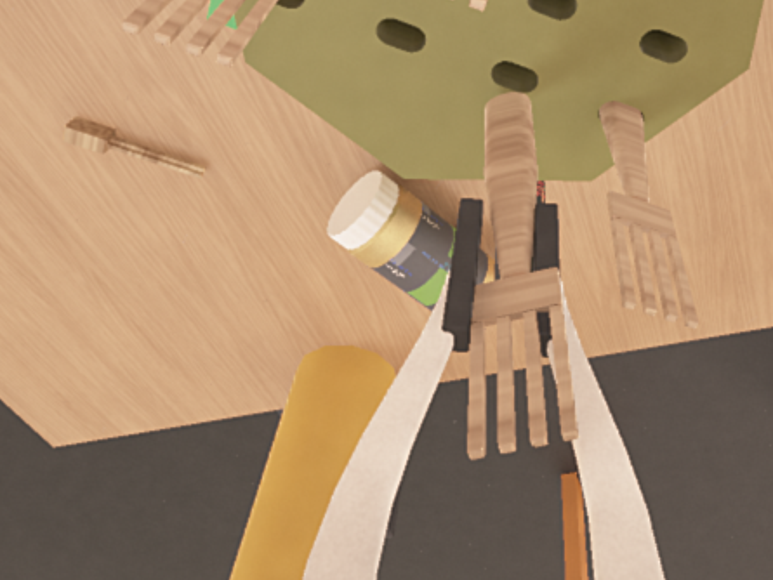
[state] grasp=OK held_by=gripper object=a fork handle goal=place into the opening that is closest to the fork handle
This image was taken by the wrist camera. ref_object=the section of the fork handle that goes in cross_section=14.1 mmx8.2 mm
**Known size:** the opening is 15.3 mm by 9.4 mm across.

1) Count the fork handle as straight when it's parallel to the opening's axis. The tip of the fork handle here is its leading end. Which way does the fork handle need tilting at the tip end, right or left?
Right

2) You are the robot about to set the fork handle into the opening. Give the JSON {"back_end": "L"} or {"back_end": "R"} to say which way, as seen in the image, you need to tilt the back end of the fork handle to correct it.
{"back_end": "L"}

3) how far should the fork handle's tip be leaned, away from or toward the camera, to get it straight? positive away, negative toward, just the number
-3°

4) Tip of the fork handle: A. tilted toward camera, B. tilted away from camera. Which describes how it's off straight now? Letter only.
B

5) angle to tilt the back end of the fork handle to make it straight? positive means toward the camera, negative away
-3°

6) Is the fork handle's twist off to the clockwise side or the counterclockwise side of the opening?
counterclockwise

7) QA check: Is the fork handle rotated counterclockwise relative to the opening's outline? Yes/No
Yes

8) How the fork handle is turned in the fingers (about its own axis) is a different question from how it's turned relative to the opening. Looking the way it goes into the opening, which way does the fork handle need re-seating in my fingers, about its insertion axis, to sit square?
Clockwise

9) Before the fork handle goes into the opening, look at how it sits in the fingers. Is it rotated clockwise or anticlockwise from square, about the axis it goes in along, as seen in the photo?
It's rotated anticlockwise from square.

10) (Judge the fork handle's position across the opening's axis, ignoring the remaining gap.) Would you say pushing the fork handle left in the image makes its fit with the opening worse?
Yes

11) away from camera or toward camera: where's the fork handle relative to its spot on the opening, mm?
away from camera, 5 mm

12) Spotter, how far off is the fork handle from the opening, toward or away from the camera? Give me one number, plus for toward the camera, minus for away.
-5 mm
